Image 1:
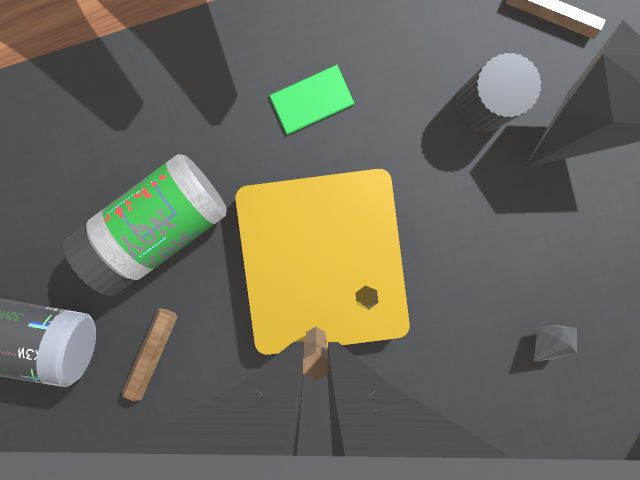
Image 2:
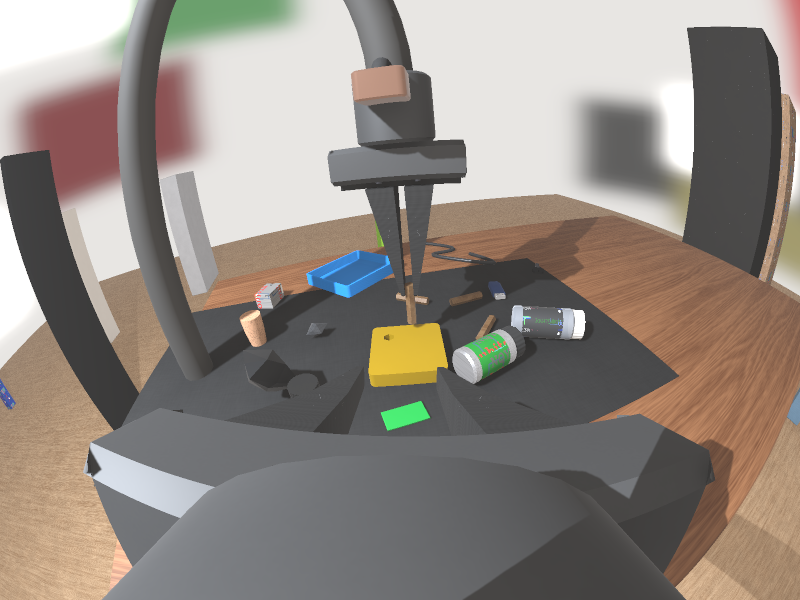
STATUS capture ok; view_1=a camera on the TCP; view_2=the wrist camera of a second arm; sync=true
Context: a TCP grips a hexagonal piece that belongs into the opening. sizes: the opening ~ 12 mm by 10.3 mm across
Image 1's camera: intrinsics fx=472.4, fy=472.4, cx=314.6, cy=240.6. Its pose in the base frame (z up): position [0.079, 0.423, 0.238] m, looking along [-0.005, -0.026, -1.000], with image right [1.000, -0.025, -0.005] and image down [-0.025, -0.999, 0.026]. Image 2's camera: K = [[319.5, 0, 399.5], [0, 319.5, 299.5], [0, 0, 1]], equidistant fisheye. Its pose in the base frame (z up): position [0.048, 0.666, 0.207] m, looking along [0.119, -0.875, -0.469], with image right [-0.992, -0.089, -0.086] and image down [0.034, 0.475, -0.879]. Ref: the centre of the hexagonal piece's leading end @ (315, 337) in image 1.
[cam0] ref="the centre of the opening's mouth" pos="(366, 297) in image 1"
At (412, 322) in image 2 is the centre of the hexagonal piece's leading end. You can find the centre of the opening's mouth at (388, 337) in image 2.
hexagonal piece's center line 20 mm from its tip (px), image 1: (315, 348)
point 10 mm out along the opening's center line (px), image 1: (369, 301)
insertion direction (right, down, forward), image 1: [0.00, -0.03, 1.00]
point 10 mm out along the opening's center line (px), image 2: (387, 329)
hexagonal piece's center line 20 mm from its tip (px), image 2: (411, 306)
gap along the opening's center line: 8 mm
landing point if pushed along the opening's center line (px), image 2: (412, 328)
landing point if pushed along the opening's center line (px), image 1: (316, 334)
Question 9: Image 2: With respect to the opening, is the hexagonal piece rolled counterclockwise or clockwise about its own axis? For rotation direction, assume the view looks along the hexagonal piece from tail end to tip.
clockwise
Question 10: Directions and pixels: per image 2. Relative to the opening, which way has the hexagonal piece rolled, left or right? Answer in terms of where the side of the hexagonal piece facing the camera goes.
left
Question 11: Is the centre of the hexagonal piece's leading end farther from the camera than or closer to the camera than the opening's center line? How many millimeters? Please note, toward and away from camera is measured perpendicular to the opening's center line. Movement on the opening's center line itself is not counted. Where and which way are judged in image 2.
13 mm farther
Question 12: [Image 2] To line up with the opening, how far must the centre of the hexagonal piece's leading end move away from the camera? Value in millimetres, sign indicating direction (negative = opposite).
-13
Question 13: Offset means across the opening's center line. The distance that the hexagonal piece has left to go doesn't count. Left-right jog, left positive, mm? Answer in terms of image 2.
27 mm
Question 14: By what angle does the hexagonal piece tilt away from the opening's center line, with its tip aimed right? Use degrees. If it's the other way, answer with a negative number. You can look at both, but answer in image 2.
0.0
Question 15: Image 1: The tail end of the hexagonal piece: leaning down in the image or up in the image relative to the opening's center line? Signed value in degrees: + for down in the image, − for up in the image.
0.0
